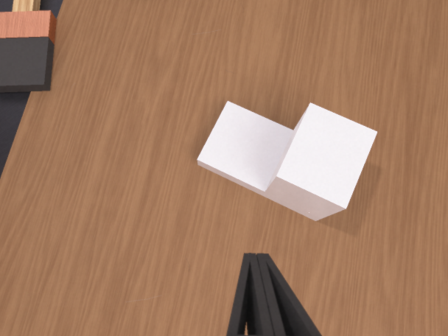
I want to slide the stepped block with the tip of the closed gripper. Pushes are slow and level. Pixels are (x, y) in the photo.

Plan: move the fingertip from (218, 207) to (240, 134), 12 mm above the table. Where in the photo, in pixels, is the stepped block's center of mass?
(296, 162)

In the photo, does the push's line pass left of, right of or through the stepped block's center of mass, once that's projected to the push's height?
Left of it

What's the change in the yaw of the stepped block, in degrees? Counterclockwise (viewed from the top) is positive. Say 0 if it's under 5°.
-35
